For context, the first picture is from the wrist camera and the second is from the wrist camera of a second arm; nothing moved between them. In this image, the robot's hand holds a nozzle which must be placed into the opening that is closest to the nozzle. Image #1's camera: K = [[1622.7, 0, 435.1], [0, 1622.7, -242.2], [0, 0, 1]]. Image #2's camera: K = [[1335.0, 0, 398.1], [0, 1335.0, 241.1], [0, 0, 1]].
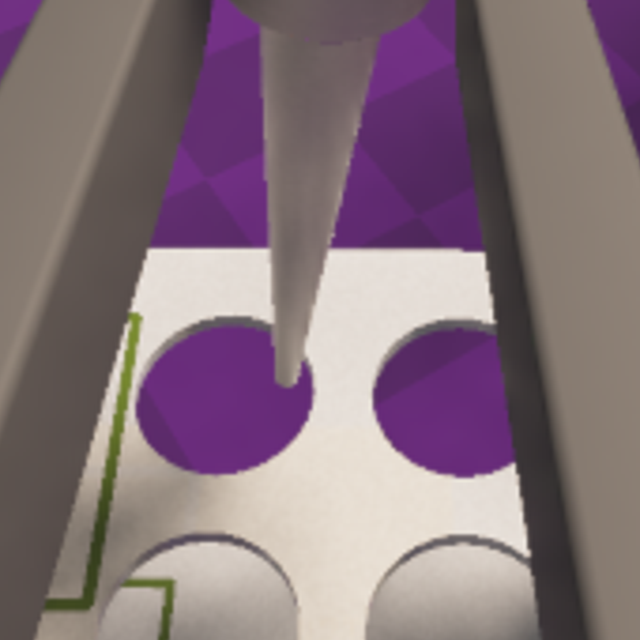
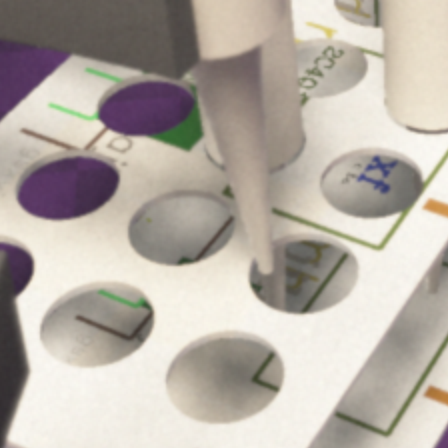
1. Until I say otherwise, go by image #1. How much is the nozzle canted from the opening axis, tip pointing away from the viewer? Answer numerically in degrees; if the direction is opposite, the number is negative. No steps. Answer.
0
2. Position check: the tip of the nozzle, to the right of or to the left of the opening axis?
Right
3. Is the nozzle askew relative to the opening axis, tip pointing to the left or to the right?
Left
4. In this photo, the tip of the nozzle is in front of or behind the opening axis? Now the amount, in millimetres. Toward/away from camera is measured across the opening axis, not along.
In front, 3 mm
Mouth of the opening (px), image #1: (225, 391)
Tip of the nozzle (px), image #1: (286, 377)
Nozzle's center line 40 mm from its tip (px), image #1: (314, 88)
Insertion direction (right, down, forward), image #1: [-0.02, 0.82, 0.57]
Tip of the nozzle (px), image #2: (266, 268)
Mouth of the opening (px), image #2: (303, 272)
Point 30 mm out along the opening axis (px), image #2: (289, 136)
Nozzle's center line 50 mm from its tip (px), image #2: (220, 33)
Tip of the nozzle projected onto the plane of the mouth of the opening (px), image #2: (270, 294)
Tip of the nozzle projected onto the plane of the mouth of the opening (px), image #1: (288, 414)
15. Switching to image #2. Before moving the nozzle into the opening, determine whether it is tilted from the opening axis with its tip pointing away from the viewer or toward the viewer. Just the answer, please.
Away
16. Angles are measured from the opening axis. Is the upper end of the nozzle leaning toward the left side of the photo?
Yes
